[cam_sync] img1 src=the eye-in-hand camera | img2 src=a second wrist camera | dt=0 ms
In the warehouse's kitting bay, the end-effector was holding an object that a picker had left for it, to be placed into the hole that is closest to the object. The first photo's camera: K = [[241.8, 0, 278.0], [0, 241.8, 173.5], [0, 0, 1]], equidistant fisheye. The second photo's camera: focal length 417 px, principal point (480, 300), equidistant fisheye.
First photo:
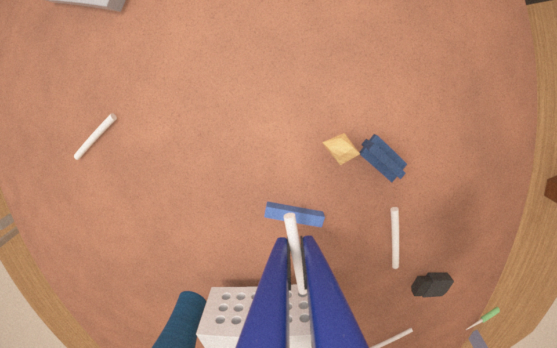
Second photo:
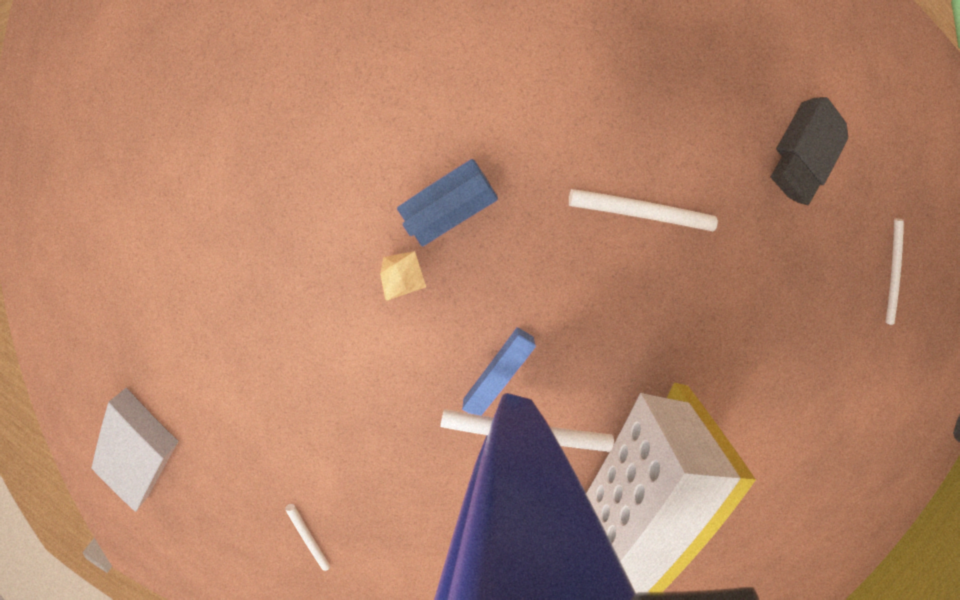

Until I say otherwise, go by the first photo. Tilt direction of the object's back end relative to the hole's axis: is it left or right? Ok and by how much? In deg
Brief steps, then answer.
Leading end at (303, 291)
50 mm back along its center line: (292, 233)
If it were straight, that would be at (298, 233)
The difference has a component of 5.6 px left
At about 1.72 px/mm, that's 5.6 / 1.72 = 3.3 mm
Its back end leans asin(3.3 / 50) = 4° that way, so its leading end points right
=> 4° left

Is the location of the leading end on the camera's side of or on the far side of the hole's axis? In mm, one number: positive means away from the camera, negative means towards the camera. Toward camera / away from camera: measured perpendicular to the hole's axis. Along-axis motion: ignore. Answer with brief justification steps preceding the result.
The first photo: leading end at (303, 291), hole at (303, 305)
The second photo: leading end at (610, 442), hole at (644, 450)
Let g be the gap along the axis, d the offset away from the first photo's camera, and s the offset to the right in the first photo
s ≈ 0.5 mm
In the first photo it looks 10.0 mm out along the axis: 0.63 g + 0.77 d = 10.0
In the second photo it looks 13.2 mm out along the axis: 0.86 g + 0.41 d - 0.29 s = 13.2
Solving: g = 15.3 mm, d = 0.5 mm
=> 0.5
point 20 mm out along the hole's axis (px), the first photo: (302, 287)
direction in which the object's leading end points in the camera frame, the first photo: [0.18, 0.93, 0.32]
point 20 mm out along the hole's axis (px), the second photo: (598, 442)
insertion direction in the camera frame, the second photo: [0.97, 0.25, 0.06]
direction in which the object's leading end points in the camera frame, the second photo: [0.98, 0.19, 0.04]
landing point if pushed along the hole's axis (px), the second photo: (644, 448)
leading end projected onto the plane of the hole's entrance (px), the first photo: (304, 304)
